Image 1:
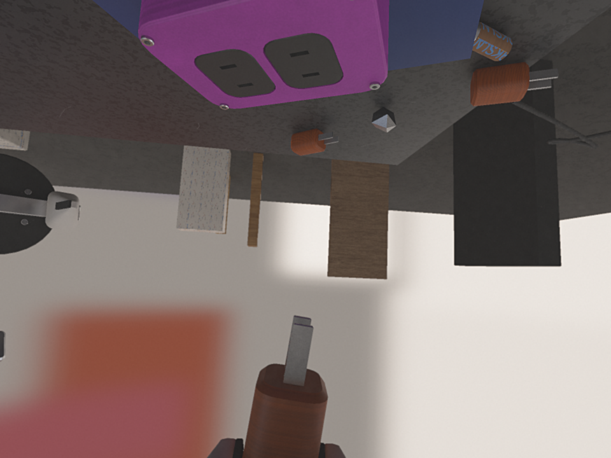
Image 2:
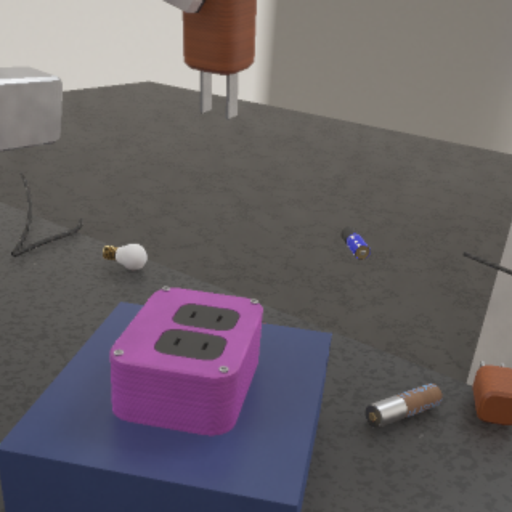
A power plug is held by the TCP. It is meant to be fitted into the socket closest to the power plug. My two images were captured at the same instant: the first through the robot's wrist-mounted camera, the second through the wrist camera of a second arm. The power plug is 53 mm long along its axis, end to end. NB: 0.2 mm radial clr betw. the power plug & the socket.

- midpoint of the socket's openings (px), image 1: [305, 64]
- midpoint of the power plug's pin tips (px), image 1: [303, 320]
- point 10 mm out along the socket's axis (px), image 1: [304, 90]
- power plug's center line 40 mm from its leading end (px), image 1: [281, 446]
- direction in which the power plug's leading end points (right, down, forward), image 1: [0.17, -0.98, 0.09]
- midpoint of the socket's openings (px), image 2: [206, 316]
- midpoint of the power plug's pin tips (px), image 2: [218, 114]
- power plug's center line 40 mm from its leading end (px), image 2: [219, 4]
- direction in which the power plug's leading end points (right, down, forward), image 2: [-0.01, 0.78, 0.63]
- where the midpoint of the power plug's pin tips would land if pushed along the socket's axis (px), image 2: [209, 313]
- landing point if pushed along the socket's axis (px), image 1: [315, 64]
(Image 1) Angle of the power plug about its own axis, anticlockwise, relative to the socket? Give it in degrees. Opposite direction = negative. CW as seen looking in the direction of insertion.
-21
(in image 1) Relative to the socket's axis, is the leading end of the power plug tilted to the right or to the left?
right
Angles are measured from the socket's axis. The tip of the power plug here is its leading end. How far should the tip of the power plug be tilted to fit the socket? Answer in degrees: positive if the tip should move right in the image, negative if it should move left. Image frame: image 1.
-7°
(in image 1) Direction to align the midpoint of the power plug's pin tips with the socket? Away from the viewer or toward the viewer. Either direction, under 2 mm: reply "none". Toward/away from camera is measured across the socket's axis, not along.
none
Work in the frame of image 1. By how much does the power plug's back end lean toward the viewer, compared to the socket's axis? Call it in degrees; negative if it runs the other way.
-2
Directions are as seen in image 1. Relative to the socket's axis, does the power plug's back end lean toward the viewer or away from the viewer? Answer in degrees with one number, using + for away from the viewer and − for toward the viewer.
2
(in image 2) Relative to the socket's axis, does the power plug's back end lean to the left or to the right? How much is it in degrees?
left, 2°
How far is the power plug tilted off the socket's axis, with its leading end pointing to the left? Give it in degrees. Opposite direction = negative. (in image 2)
-2
